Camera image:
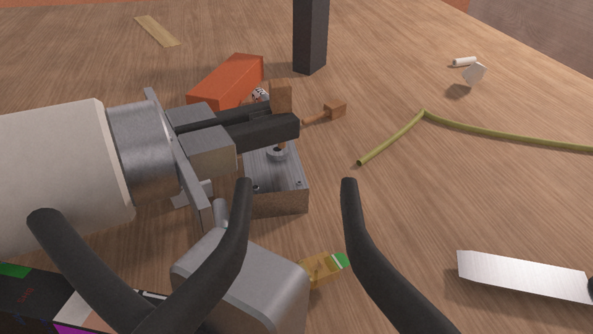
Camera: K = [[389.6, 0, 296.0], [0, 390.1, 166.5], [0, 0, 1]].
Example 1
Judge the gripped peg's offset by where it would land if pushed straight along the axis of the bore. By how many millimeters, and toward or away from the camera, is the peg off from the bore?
7 mm toward the camera.
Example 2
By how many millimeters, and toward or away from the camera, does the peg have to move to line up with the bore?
7 mm away from the camera.
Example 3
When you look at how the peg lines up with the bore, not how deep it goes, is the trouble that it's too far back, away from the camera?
No
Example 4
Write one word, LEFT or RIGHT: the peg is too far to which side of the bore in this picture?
RIGHT
